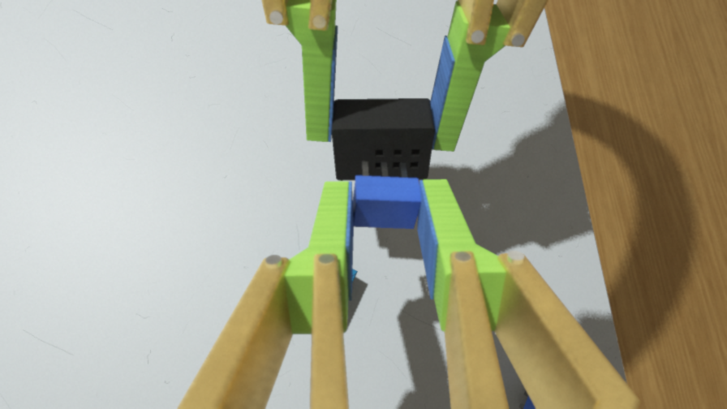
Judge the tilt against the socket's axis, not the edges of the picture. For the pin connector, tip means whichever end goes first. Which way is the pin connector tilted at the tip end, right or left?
Left
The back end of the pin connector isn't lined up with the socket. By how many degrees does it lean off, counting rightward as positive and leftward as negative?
+2°
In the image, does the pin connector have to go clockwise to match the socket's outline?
No.
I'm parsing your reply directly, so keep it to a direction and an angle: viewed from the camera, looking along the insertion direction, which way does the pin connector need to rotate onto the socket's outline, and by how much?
counterclockwise 7°
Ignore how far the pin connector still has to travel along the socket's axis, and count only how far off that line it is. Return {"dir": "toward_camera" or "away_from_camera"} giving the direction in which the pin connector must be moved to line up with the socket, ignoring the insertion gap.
{"dir": "away_from_camera"}
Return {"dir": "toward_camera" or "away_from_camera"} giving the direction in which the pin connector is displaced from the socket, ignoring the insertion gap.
{"dir": "toward_camera"}
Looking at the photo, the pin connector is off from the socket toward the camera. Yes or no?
Yes
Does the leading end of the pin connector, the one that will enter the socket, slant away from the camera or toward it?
away
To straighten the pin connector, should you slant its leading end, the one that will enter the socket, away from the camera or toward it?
toward
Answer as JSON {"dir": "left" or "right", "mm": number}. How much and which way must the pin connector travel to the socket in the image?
{"dir": "right", "mm": 6.8}
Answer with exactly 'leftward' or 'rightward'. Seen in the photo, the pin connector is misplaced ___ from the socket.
leftward
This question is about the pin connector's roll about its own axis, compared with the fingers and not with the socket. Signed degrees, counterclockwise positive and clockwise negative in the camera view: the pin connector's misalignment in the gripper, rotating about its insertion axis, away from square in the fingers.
-7°
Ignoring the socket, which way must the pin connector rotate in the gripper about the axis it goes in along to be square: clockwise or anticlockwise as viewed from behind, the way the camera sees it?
anticlockwise
